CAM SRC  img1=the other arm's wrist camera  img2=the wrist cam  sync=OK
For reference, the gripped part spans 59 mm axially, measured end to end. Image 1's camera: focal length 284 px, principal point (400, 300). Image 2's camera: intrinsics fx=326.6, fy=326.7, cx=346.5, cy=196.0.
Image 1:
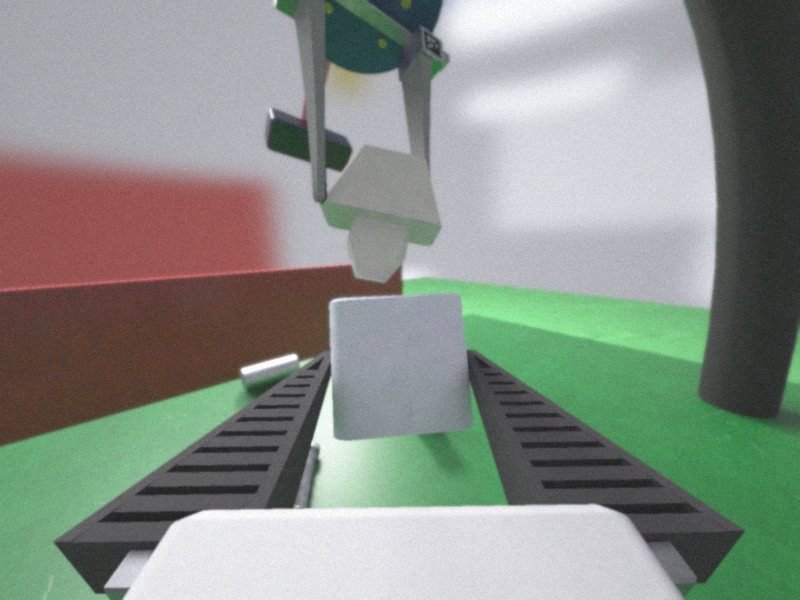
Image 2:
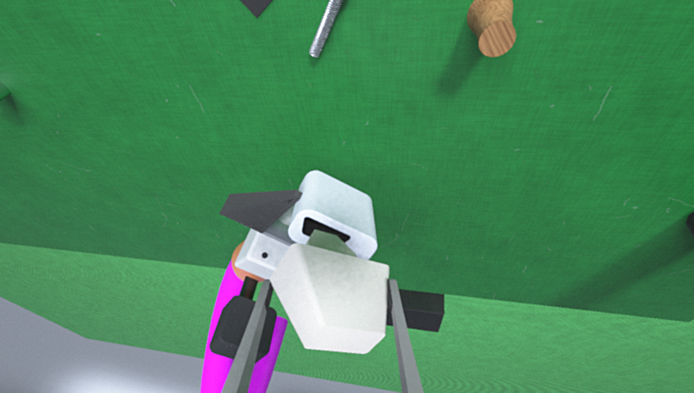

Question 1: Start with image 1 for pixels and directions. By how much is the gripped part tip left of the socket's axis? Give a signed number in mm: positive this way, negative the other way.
3.0
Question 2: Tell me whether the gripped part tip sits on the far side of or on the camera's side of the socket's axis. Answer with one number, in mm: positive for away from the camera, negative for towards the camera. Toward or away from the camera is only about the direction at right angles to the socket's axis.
6.9
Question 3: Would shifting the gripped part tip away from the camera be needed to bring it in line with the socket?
No
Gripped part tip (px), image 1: (370, 279)
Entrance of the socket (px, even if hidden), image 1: (378, 301)
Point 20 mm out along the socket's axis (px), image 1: (375, 256)
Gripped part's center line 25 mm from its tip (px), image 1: (380, 227)
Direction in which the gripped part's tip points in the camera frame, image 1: [-0.17, 0.97, -0.17]
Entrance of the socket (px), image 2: (324, 233)
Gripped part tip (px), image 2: (323, 236)
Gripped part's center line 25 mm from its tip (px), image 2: (331, 272)
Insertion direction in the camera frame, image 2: [0.00, -0.52, 0.86]
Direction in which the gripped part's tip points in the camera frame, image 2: [-0.20, -0.61, 0.77]
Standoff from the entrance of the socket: 11.7 mm
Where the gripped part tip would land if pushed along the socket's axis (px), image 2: (325, 223)
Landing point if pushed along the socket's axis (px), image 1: (371, 304)
